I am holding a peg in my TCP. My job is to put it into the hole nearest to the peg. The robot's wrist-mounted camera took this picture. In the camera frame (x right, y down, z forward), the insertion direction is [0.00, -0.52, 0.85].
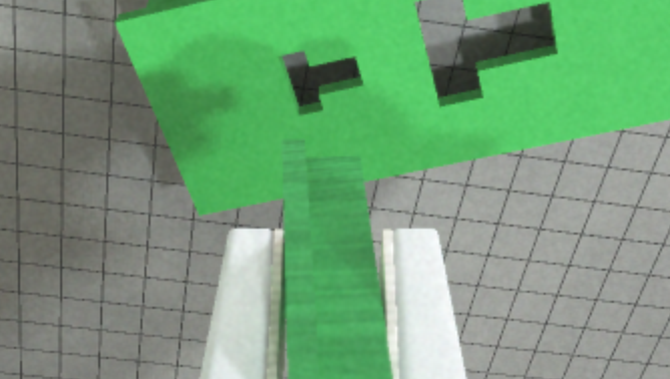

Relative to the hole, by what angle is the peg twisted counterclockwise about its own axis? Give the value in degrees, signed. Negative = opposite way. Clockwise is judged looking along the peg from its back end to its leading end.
-15
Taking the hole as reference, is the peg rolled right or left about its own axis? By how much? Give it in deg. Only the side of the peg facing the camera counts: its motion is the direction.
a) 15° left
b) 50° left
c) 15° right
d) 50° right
c
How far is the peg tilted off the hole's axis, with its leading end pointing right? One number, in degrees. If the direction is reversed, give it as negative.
-3
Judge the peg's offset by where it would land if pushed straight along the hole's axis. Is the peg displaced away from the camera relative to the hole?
No
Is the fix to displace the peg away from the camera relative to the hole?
Yes
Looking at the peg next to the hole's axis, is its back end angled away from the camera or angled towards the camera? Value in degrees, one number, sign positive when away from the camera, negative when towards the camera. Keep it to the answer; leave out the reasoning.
-2
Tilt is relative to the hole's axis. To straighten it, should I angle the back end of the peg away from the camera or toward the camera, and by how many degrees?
Away from the camera, 2 degrees
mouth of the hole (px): (323, 78)
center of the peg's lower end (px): (321, 169)
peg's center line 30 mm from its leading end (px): (333, 314)
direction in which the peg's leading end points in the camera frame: [-0.06, -0.50, 0.87]
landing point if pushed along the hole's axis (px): (322, 75)
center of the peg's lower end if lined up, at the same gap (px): (322, 173)
